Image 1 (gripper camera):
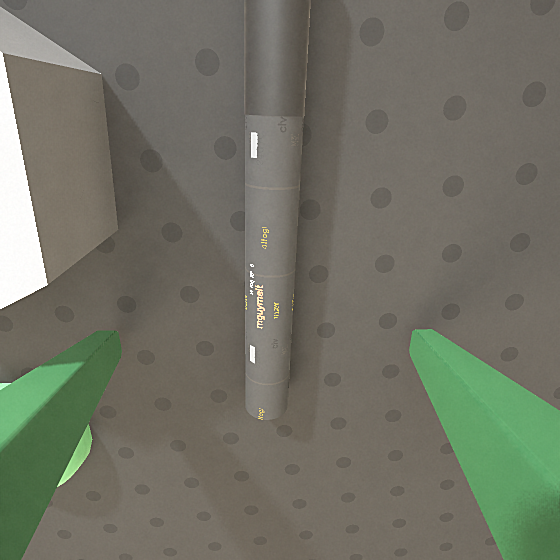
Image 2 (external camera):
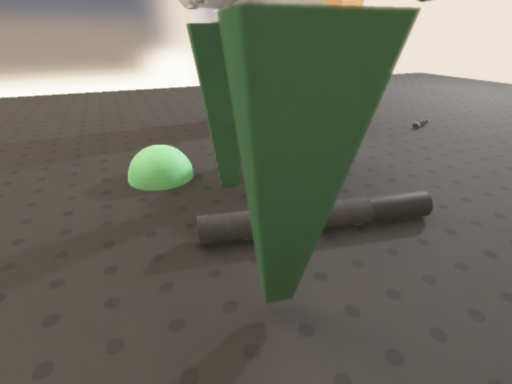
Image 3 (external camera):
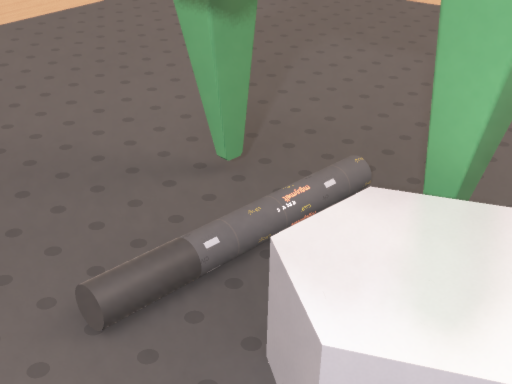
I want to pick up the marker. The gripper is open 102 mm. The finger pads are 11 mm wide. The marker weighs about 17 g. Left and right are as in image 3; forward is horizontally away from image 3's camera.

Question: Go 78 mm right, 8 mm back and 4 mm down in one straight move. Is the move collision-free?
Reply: No
